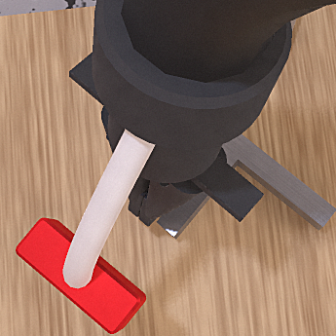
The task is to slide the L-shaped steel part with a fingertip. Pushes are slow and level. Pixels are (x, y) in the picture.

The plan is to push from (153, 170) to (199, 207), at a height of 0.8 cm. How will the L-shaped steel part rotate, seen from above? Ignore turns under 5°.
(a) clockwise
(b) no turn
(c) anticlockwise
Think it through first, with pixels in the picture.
In the picture, it goes mostly right.
The center of mass is at (242, 185).
The push's line passes below the center of mass.
Pushing right, below the center of mass, turns it counterclockwise.
Answer: c
